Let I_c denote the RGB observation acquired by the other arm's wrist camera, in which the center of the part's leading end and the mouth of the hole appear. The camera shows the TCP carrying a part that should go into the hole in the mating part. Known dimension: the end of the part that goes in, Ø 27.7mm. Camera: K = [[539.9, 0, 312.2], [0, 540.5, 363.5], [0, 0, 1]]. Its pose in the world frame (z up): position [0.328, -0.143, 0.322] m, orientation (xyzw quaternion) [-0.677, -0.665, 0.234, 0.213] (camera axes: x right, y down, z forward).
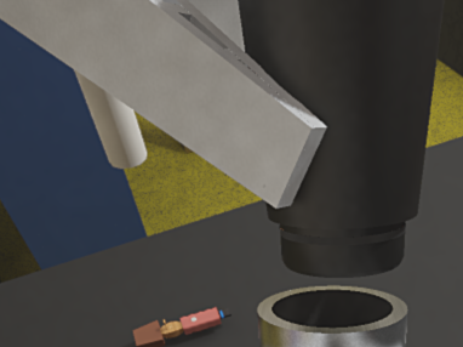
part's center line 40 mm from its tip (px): [340, 60]
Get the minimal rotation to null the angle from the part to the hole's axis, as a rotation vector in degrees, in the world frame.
[-1, -1, 0]
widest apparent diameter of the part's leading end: 116 px
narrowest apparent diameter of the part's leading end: 31 px
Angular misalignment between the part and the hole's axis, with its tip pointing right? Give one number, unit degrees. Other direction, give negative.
1
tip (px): [342, 261]
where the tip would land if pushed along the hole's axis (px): [342, 303]
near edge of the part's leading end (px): [342, 277]
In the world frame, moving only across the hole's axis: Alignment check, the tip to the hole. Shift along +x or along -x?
+x
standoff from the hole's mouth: 10.0 mm
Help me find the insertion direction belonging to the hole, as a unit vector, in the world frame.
[0.48, -0.02, -0.87]
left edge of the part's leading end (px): [285, 262]
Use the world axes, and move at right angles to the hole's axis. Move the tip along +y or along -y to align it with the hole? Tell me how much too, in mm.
-y, 2.4 mm
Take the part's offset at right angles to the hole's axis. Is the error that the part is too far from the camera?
Yes
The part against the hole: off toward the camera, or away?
away
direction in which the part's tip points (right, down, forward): [0.03, 0.90, 0.43]
